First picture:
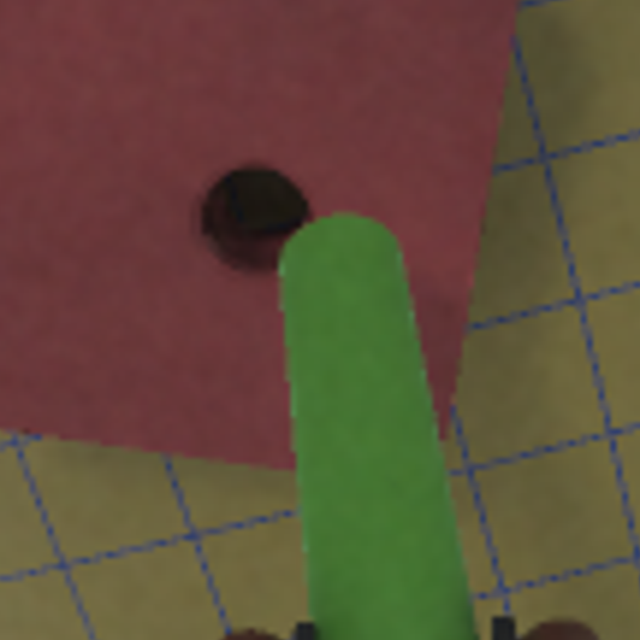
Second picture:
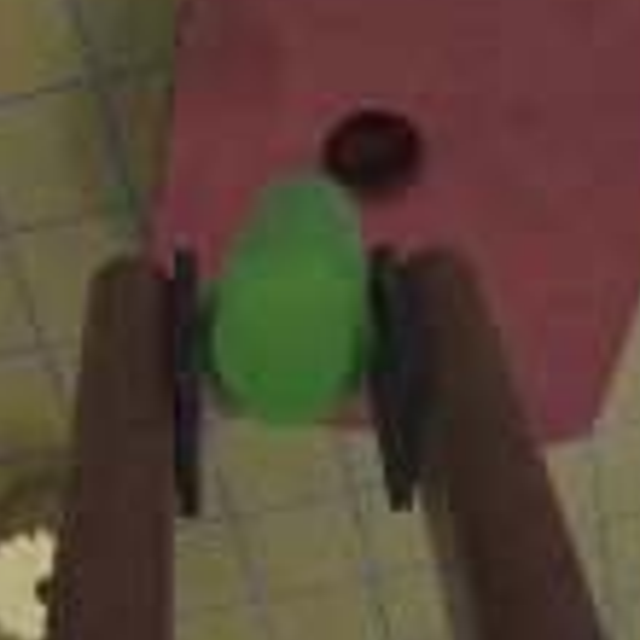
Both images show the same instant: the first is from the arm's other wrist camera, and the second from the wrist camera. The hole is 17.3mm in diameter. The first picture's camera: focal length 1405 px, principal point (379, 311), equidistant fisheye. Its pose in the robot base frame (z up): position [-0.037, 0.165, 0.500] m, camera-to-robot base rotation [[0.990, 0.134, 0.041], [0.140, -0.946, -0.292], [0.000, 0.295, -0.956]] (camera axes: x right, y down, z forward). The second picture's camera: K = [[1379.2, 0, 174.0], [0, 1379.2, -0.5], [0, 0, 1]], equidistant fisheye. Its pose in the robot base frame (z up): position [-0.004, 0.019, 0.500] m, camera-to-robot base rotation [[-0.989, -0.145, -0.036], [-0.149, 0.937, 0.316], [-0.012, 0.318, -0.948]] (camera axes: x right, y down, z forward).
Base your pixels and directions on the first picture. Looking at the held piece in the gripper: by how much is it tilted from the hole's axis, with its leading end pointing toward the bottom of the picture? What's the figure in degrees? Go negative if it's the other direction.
-20.5
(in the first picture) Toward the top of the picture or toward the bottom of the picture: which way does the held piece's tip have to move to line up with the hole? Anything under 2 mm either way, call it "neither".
neither
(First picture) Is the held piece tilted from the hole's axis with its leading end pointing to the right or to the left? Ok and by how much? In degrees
6.0 degrees left
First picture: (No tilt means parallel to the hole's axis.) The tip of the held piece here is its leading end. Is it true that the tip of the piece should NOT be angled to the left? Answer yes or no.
yes
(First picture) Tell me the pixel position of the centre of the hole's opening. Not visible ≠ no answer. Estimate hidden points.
(254, 223)
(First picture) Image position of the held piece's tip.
(339, 257)
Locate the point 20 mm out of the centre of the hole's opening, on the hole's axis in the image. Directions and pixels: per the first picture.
(242, 256)
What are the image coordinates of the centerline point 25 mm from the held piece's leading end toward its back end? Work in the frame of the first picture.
(356, 372)
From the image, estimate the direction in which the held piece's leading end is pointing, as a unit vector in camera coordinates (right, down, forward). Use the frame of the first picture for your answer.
[-0.10, -0.61, 0.79]
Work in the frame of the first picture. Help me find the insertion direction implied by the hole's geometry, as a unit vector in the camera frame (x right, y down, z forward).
[0.00, -0.29, 0.96]
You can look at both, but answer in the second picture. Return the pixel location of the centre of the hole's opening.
(373, 160)
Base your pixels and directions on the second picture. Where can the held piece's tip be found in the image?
(302, 225)
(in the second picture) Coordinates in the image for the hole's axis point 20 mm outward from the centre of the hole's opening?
(389, 215)
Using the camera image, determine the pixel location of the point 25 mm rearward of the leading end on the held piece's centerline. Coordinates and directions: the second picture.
(298, 249)
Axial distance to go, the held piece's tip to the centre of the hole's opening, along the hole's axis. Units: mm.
22.6 mm
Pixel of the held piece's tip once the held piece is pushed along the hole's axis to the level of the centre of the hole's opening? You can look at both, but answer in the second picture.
(292, 163)
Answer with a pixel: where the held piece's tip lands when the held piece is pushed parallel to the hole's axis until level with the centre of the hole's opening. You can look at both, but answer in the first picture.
(343, 219)
